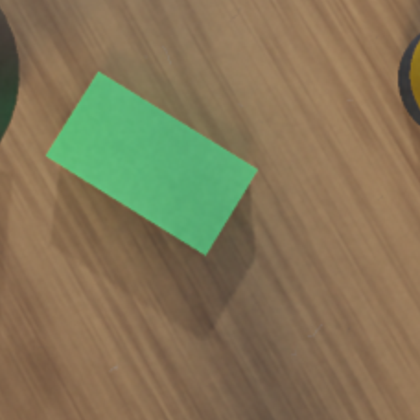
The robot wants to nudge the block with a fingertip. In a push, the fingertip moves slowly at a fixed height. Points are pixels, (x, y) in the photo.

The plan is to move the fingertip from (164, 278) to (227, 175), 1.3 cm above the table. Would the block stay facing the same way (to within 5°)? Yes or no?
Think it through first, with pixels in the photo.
In the photo, it goes mostly up.
The center of mass is at (153, 162).
The push's line passes right of the center of mass.
Pushing up, right of the center of mass, turns it counterclockwise.
Answer: No
